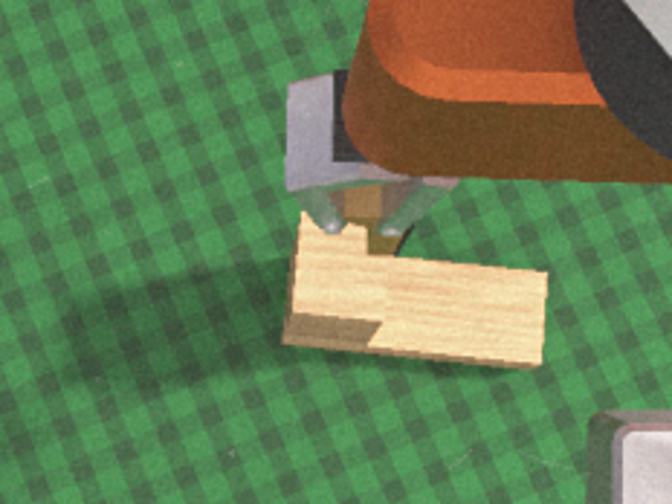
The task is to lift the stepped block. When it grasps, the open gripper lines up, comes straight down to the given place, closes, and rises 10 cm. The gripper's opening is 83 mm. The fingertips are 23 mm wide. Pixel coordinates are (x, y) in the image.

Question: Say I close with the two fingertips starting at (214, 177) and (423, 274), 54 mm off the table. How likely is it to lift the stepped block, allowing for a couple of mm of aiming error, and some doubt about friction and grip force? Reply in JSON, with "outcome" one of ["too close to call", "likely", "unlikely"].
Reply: {"outcome": "likely"}
